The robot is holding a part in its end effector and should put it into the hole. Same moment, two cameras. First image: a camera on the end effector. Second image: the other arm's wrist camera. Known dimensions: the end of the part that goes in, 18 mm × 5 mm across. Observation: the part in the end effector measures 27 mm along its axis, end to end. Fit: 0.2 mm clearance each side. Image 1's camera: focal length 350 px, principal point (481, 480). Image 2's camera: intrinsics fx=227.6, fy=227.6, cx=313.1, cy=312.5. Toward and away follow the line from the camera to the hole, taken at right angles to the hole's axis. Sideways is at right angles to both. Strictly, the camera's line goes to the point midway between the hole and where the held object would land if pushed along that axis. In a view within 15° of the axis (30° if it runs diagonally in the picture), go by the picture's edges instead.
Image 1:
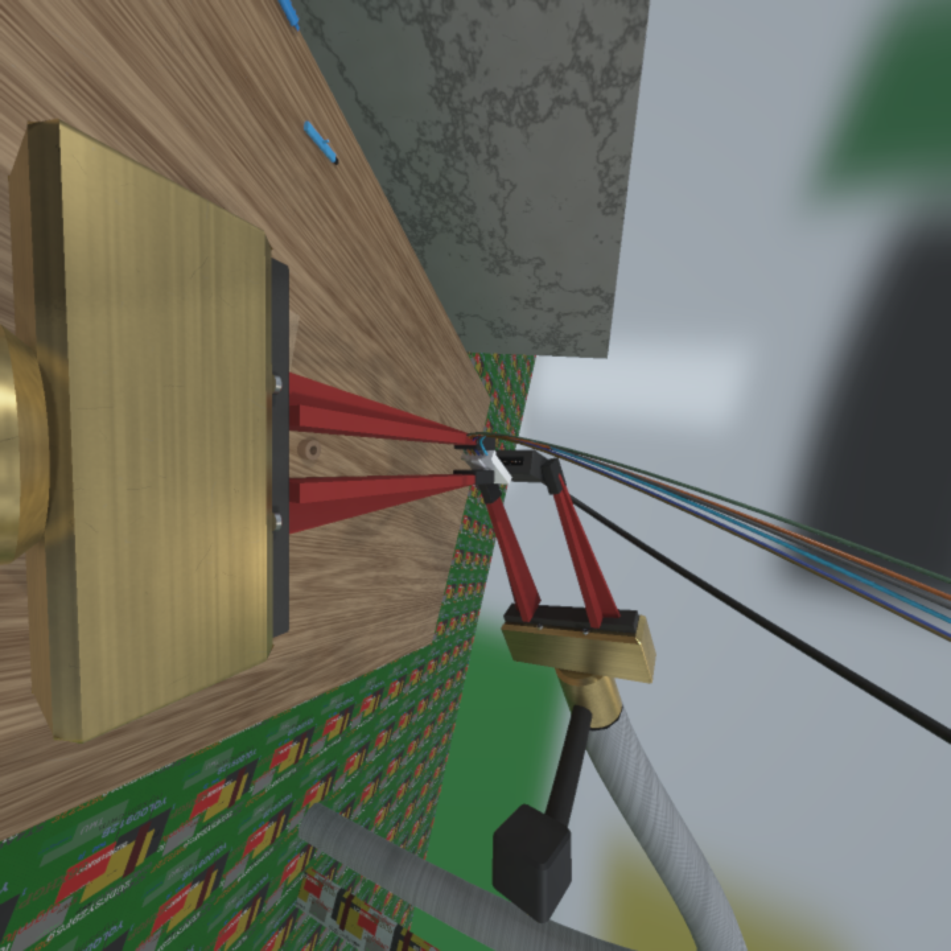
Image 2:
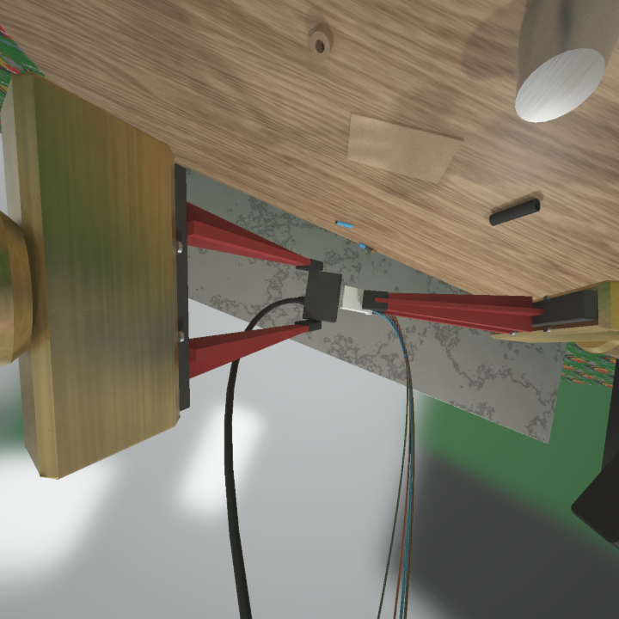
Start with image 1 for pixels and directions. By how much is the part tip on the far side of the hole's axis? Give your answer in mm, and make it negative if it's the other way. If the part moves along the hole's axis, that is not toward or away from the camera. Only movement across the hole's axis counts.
0.9

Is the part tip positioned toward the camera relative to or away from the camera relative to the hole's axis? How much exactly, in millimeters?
away, 0.9 mm

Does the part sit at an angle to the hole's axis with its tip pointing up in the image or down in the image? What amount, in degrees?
down, 18°

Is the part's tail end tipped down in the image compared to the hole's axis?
no
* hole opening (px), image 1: (509, 460)
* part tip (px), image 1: (497, 479)
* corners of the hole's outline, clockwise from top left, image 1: (495, 456), (523, 456), (522, 465), (494, 465)
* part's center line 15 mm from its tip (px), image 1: (486, 466)
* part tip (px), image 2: (342, 296)
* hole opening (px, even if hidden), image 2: (337, 305)
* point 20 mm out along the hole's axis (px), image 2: (361, 308)
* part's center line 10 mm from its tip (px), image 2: (353, 299)
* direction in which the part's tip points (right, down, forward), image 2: [-0.93, -0.17, -0.33]
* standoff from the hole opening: 1.5 mm
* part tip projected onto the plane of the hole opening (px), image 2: (340, 296)
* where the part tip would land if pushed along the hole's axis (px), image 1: (498, 480)

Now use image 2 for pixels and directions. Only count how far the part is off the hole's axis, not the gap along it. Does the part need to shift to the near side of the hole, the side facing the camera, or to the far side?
far
